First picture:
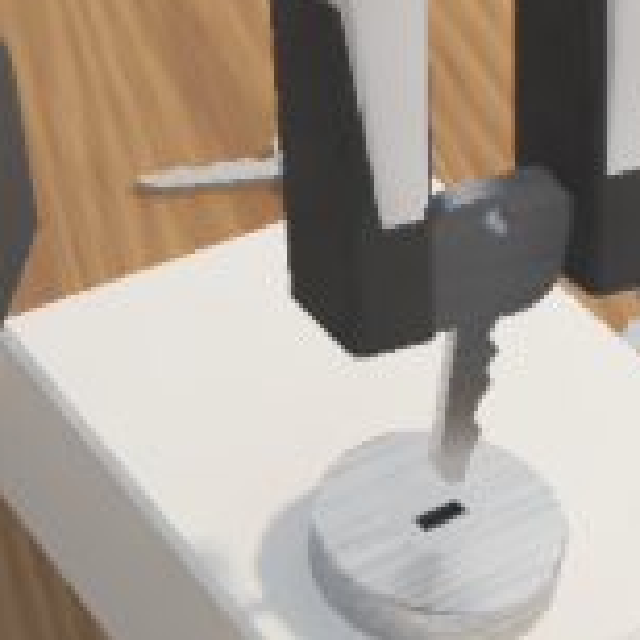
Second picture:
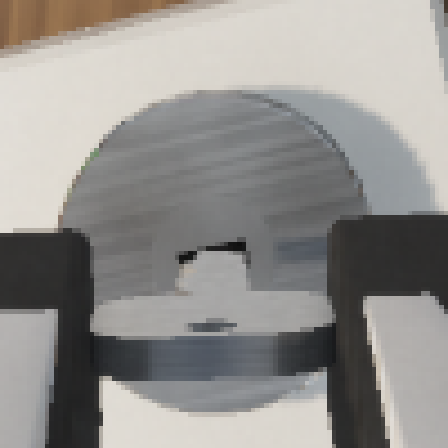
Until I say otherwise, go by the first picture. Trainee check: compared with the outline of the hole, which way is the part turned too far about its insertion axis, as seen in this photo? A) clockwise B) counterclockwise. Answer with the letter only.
A
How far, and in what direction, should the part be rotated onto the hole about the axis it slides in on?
10 degrees counterclockwise
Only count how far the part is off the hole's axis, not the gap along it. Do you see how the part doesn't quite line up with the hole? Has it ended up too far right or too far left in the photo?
It's ended up too far right.
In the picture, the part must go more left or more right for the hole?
More left
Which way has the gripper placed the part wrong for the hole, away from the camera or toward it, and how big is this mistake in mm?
Toward the camera, 0.7 mm.
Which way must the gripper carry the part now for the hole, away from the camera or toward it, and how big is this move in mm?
Away from the camera, 0.7 mm.
